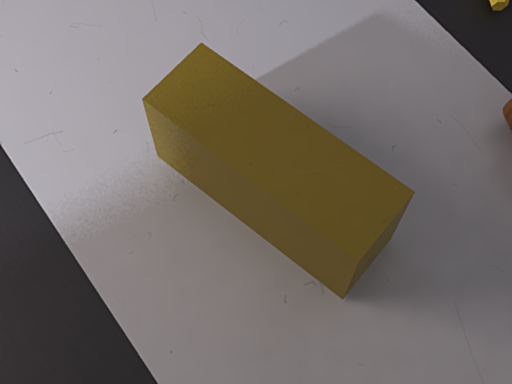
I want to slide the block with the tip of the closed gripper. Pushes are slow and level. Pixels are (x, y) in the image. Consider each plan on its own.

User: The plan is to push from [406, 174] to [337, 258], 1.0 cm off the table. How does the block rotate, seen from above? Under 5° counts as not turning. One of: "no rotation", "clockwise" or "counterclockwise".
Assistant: clockwise

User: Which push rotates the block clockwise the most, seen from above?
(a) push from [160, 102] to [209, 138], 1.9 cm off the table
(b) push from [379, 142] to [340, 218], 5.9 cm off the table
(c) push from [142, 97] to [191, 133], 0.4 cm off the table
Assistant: (b)

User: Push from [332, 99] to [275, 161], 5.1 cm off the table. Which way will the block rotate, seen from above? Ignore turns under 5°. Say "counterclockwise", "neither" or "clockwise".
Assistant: neither

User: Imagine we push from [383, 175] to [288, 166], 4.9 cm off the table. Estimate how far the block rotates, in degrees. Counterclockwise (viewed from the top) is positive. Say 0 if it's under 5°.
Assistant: -14
